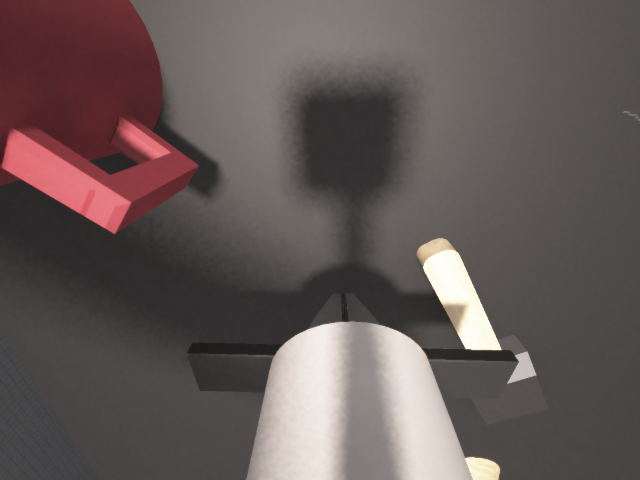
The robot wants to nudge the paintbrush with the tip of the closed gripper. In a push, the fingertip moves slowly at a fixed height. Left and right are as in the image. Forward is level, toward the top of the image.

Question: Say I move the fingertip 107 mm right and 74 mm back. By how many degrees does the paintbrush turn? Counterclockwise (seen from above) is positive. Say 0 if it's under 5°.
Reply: 12

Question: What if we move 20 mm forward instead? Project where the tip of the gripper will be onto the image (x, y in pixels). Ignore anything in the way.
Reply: (344, 266)

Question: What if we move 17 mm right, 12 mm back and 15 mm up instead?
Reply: (374, 333)

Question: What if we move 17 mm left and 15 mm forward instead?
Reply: (312, 273)
